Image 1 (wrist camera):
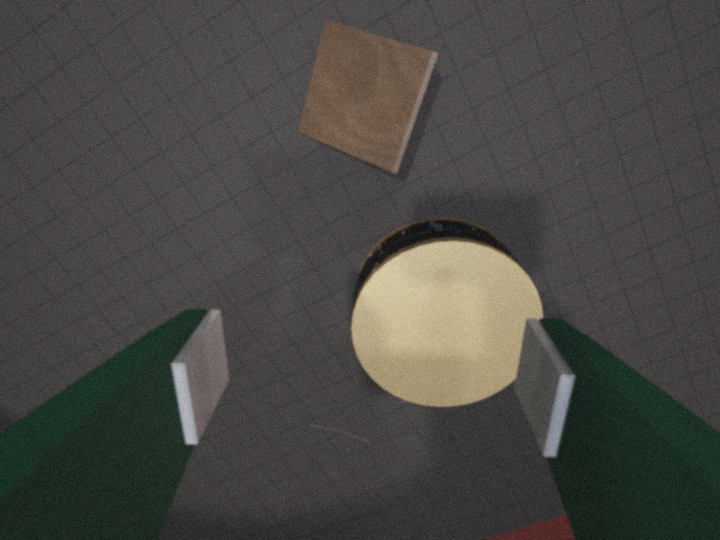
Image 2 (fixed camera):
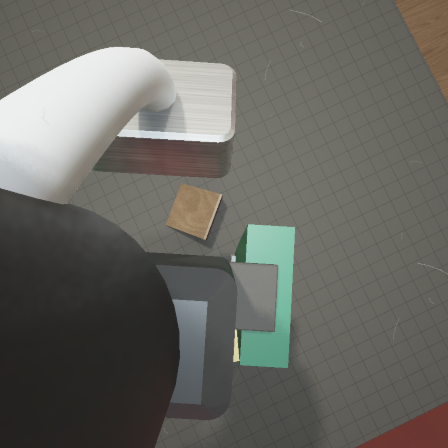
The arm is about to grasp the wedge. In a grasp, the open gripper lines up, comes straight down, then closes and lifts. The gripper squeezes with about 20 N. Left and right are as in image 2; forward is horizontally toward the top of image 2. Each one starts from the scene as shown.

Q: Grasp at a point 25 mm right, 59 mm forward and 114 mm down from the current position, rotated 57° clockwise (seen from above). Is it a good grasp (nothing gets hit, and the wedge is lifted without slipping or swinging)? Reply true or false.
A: false

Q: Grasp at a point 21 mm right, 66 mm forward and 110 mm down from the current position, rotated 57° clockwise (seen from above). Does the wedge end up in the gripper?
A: No.
